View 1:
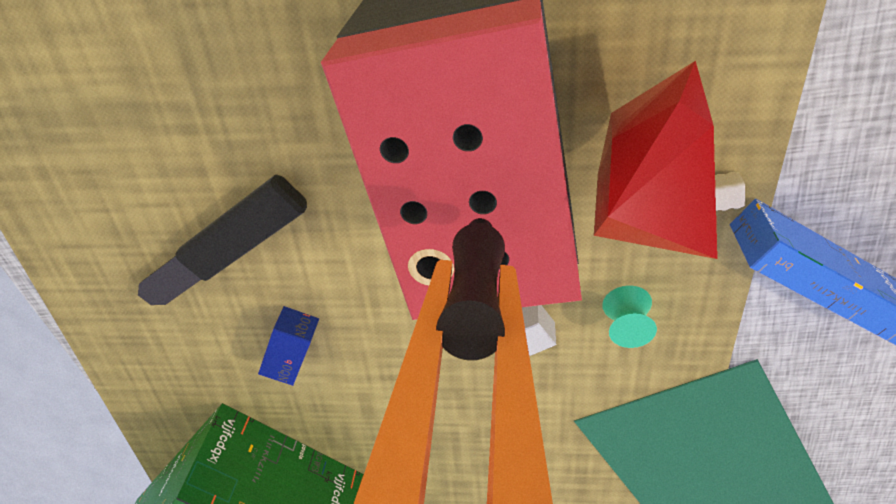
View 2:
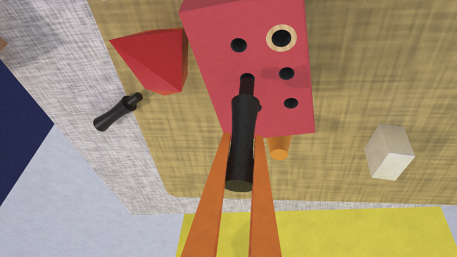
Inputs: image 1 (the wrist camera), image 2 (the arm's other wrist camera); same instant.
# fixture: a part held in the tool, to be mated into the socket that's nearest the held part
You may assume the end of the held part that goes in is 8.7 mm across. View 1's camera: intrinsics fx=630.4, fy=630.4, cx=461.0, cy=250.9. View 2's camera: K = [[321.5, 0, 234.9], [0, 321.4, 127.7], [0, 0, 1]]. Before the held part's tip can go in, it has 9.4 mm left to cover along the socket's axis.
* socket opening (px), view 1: (482, 202)
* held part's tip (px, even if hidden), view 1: (480, 229)
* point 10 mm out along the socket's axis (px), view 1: (481, 218)
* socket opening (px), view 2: (247, 79)
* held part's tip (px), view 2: (247, 82)
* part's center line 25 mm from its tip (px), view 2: (244, 117)
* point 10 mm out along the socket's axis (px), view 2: (246, 89)
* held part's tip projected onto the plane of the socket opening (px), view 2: (248, 72)
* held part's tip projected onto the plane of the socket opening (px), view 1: (481, 214)
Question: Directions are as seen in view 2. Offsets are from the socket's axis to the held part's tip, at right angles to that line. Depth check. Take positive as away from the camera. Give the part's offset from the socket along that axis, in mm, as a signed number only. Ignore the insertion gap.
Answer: -4.9
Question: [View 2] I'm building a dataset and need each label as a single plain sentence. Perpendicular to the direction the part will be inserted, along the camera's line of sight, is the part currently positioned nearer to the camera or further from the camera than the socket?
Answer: It is positioned nearer to the camera.
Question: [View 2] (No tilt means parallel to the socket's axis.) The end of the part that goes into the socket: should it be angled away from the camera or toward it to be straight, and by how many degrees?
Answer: Away from the camera, 13°
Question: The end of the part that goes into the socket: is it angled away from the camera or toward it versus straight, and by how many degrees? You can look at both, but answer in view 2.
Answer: Toward the camera, 13°
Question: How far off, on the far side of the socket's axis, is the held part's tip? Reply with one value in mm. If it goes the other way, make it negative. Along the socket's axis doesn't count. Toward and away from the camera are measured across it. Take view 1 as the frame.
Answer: 4.9
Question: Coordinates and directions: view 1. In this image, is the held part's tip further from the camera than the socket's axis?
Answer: yes
